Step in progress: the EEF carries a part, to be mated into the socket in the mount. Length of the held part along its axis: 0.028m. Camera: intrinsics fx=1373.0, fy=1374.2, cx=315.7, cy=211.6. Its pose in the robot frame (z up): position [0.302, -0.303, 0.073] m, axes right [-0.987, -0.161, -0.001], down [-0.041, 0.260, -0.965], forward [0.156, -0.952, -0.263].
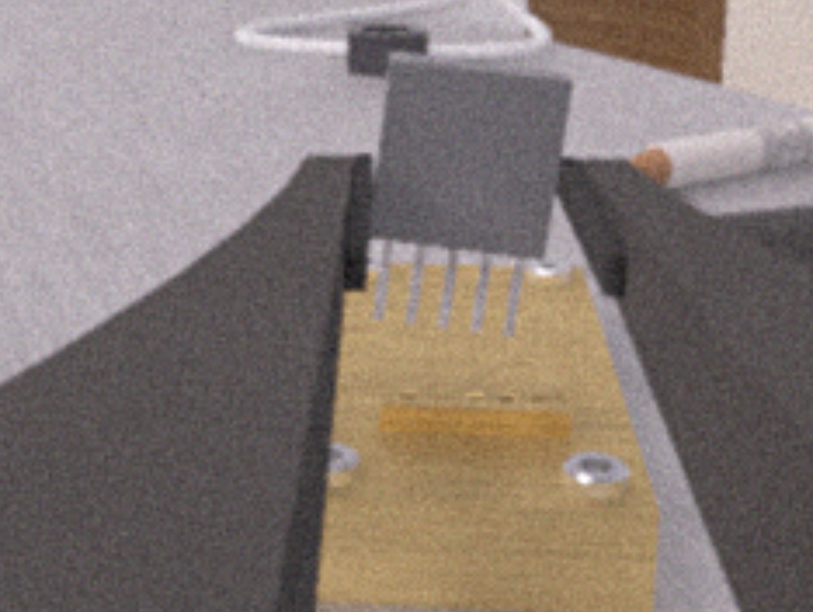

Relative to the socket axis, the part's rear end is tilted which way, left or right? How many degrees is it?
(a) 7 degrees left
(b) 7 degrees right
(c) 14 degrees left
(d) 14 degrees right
b
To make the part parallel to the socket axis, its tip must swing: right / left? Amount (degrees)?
right, 7 degrees
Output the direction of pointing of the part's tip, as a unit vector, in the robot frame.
[0.11, 0.02, -0.99]
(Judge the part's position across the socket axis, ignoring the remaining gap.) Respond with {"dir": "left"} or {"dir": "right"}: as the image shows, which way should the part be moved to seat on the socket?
{"dir": "right"}
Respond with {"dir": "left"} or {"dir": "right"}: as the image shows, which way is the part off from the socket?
{"dir": "left"}
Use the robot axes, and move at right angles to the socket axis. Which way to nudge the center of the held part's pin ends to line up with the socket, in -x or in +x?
-x
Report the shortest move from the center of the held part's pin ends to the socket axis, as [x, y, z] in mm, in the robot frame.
[-3.6, -0.8, 0.0]
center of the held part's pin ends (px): (442, 326)
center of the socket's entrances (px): (474, 396)
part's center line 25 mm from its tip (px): (476, 97)
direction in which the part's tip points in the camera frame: [-0.11, 0.96, 0.26]
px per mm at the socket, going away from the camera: 3.6
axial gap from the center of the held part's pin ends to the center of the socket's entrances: 8.2 mm
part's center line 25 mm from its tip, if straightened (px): (448, 96)
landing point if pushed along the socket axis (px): (441, 397)
